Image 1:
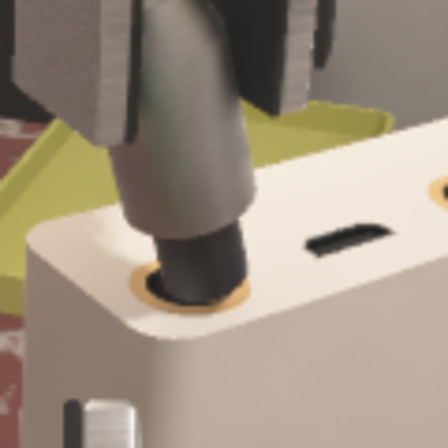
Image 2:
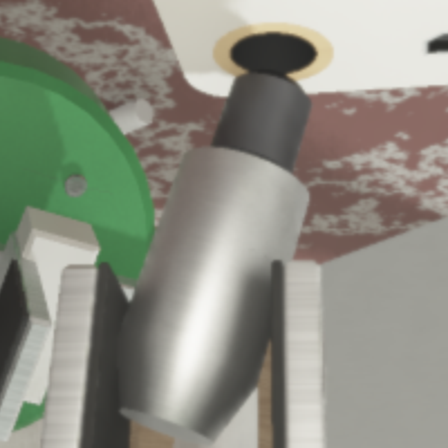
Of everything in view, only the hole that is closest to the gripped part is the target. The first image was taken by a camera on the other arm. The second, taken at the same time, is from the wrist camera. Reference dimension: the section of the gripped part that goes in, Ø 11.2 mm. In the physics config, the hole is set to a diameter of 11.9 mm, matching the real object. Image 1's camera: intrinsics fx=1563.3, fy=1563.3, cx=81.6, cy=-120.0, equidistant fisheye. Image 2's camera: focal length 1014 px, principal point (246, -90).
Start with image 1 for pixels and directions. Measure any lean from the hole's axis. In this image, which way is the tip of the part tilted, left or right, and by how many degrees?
Right, 13 degrees
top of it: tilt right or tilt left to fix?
right
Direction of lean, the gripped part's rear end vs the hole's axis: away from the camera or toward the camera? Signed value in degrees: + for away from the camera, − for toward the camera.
-10
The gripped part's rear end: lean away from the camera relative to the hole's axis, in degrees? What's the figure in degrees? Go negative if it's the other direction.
-10
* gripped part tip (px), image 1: (208, 284)
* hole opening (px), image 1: (189, 285)
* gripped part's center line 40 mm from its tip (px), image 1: (150, 17)
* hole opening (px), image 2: (273, 54)
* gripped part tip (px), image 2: (275, 84)
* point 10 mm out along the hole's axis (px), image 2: (273, 122)
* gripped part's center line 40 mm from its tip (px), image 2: (177, 390)
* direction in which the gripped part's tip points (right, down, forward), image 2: [0.29, -0.78, 0.56]
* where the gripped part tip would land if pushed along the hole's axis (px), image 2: (275, 69)
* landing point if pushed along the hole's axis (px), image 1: (206, 299)
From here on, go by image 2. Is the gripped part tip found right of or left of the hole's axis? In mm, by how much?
right, 0.2 mm
